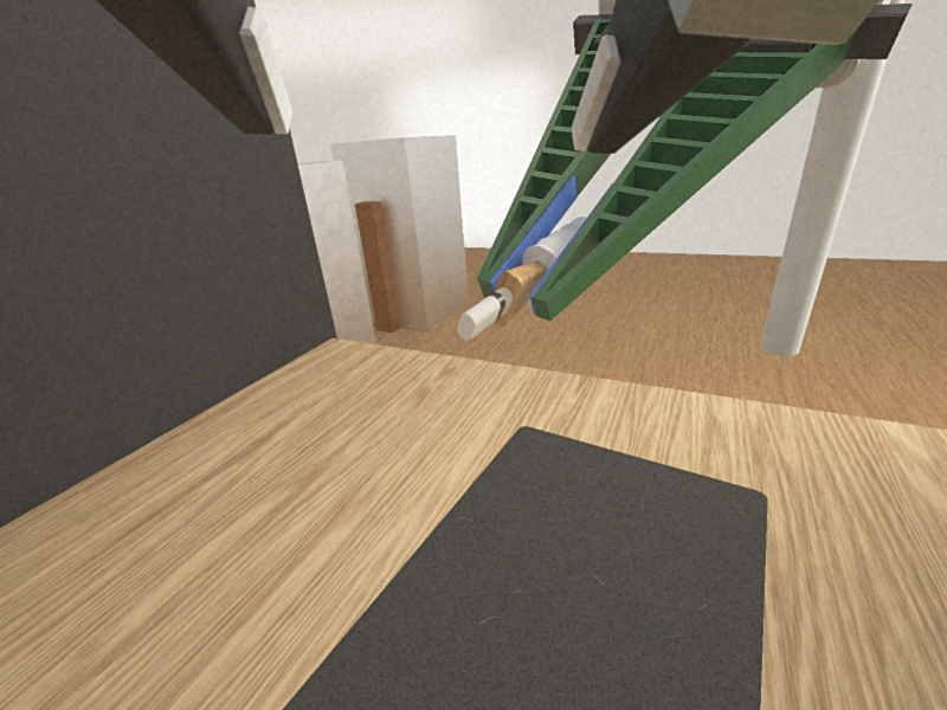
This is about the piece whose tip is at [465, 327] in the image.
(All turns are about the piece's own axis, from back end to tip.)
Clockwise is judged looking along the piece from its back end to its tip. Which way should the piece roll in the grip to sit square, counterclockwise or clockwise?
Clockwise

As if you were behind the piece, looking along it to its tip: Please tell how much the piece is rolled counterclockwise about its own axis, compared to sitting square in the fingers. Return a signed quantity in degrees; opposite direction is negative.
+19

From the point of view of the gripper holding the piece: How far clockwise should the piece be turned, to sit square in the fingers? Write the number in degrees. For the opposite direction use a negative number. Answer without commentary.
+19
